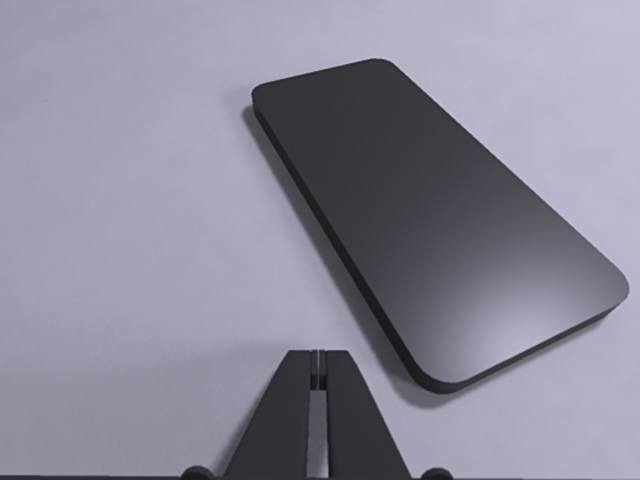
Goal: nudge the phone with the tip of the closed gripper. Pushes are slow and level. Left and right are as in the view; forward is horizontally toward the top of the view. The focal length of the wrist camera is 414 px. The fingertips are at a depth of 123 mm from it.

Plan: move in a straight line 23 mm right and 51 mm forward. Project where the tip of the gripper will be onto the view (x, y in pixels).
(380, 226)

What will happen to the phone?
It slides, and turns counterclockwise by about 10° (seen from above).

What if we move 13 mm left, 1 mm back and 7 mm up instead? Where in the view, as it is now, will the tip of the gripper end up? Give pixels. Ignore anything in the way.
(271, 349)

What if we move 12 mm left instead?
(278, 356)
